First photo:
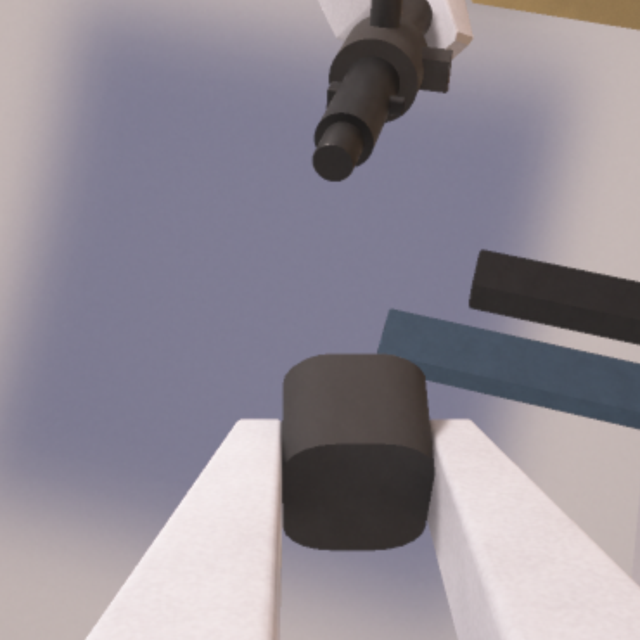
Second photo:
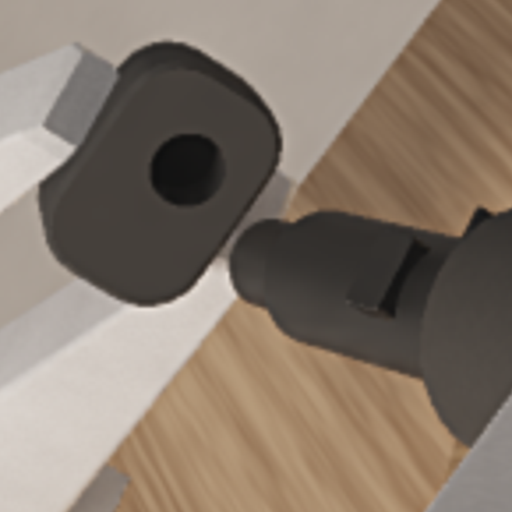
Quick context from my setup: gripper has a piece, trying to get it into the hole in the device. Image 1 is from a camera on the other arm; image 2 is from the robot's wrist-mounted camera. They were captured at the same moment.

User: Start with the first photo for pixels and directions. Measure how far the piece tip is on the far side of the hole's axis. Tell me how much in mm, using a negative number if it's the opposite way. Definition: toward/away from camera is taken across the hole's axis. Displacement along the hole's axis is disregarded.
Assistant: +4.1
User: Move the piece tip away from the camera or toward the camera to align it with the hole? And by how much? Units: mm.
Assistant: toward, 4.1 mm
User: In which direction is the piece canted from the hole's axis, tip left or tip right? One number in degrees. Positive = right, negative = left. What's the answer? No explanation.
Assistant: -13.2
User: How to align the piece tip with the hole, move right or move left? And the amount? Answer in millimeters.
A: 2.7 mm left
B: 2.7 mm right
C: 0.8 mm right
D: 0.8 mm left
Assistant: B
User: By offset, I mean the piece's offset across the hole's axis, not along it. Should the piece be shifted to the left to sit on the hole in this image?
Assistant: No
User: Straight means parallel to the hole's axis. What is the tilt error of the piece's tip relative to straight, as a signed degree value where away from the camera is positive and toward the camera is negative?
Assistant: -17.3°
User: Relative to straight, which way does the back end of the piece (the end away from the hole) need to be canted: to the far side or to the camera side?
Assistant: Camera side
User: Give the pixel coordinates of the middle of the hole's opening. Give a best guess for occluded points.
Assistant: (358, 419)
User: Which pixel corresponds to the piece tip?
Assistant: (332, 163)
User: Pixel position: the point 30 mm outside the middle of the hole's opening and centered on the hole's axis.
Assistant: (351, 276)
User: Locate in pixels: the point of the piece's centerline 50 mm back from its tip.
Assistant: (377, 72)
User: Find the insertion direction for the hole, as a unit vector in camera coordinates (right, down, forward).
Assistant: [0.00, 0.72, -0.69]
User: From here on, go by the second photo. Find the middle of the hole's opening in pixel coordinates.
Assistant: (188, 170)
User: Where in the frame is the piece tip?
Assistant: (266, 262)
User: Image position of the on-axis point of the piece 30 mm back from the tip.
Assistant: (435, 306)
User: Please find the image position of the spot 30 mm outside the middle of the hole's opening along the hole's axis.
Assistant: (218, 228)
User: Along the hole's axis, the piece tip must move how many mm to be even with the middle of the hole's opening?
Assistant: 63.6 mm
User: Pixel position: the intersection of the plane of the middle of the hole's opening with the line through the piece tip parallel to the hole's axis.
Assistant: (191, 131)
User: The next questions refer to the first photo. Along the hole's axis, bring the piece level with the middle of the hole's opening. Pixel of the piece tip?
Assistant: (342, 434)
